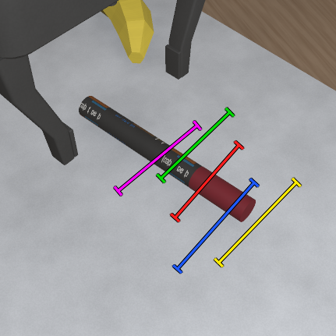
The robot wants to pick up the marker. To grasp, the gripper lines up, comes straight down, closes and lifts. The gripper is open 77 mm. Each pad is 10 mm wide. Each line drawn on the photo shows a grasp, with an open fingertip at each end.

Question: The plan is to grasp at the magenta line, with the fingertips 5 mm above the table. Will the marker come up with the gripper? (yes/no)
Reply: yes
